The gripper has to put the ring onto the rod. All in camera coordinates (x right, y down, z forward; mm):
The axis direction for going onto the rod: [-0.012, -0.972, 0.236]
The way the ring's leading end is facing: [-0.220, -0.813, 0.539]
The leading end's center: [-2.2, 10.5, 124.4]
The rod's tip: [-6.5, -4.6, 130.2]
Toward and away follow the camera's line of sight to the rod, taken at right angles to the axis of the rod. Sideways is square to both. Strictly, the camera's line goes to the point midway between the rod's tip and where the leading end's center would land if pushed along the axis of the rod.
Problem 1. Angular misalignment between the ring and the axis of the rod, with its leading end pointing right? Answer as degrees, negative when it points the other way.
-11
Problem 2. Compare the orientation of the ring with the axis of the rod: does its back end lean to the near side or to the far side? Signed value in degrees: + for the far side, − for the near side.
-20
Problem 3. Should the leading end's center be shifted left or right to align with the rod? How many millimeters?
left, 4.0 mm
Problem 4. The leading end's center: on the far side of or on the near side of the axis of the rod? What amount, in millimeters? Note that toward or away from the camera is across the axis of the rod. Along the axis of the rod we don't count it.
near side, 2.2 mm
